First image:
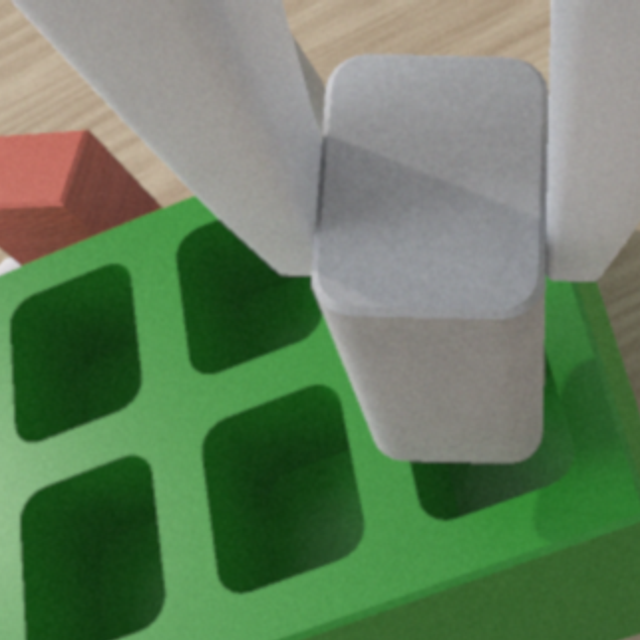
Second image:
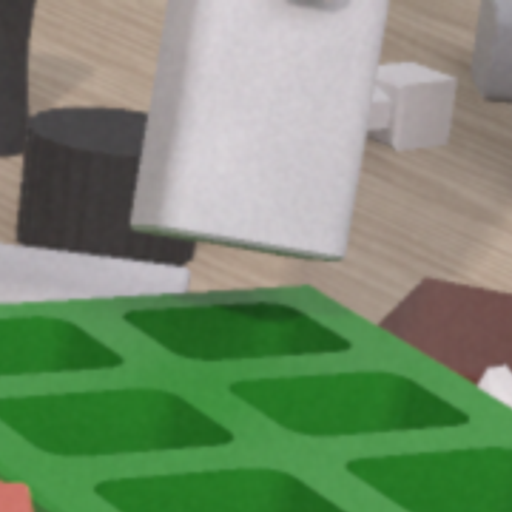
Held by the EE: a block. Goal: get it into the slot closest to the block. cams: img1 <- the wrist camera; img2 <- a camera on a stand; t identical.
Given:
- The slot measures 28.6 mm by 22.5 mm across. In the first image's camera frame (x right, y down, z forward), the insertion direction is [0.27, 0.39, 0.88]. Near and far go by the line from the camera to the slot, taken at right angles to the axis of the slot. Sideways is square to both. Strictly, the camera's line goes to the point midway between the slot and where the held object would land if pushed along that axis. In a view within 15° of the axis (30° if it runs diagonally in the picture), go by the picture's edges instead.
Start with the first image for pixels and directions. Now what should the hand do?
Swing the block's rear end 10 degrees to the left and 16 degrees further from the camera, pivoting on its lower end. Roll it 16 degrees anticlockwise, as seen from its rear end. Move the block 2.0 mm to the left. Then slide it straight in.
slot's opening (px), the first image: (479, 412)
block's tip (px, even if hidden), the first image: (460, 361)
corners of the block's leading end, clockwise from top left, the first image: (388, 267), (540, 270), (536, 459), (377, 456)
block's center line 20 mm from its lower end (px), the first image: (450, 296)
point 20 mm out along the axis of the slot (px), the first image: (427, 341)
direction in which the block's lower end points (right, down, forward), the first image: [-0.01, 0.28, 0.96]
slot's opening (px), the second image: (237, 330)
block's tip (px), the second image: (235, 245)
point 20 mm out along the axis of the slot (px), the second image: (254, 193)
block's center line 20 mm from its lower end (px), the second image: (260, 103)
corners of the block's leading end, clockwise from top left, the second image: (129, 229), (164, 231), (345, 262), (303, 259)
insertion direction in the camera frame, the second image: [-0.09, 0.90, 0.42]
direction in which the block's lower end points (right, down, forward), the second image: [-0.16, 0.98, 0.12]
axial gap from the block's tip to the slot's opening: 12.0 mm
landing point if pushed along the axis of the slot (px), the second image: (225, 327)
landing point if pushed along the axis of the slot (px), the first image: (489, 402)
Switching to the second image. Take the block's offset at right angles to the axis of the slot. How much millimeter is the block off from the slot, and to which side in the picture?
1.7 mm to the left
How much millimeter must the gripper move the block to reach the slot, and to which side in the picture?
1.7 mm to the right
